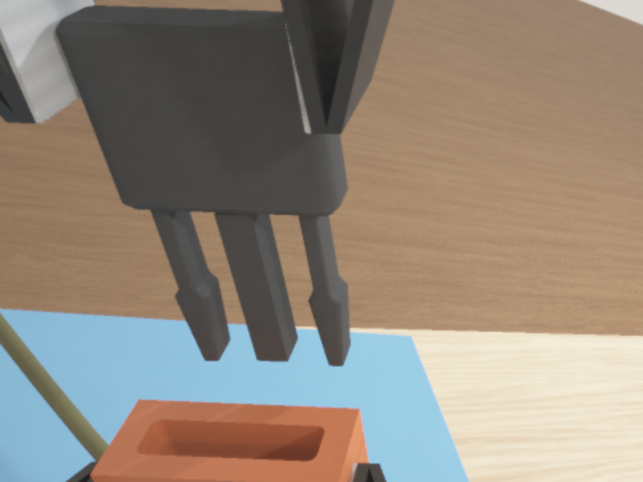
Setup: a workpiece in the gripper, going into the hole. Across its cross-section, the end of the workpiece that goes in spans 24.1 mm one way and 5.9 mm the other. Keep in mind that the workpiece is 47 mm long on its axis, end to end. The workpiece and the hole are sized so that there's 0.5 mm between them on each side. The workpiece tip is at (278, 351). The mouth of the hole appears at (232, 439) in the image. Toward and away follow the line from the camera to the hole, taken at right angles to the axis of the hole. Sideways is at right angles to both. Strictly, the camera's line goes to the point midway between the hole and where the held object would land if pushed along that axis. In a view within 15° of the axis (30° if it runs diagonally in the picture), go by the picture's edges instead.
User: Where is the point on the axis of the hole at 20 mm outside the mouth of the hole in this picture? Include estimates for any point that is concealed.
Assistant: (190, 325)
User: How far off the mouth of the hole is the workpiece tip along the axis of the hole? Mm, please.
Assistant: 2.1 mm
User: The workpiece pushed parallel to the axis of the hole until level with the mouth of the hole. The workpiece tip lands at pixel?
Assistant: (281, 362)
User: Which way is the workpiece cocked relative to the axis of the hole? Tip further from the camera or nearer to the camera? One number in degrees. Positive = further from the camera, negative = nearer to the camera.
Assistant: 0
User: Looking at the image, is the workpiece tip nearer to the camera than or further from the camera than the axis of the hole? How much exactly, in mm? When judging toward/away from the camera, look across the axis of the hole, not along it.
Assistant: Further, 14.4 mm
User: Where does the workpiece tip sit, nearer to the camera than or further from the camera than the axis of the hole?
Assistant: Further
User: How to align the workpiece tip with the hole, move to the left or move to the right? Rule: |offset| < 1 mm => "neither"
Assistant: Left
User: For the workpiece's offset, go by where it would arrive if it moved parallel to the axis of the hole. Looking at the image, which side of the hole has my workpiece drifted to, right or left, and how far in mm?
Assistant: Right, 9.8 mm
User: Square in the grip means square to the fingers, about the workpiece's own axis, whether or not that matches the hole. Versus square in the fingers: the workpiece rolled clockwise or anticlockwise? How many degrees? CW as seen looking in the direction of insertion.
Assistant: 0 deg
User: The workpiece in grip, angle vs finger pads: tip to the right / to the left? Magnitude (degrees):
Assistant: 0 deg
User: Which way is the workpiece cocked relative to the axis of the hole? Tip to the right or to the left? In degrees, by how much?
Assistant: 0 deg
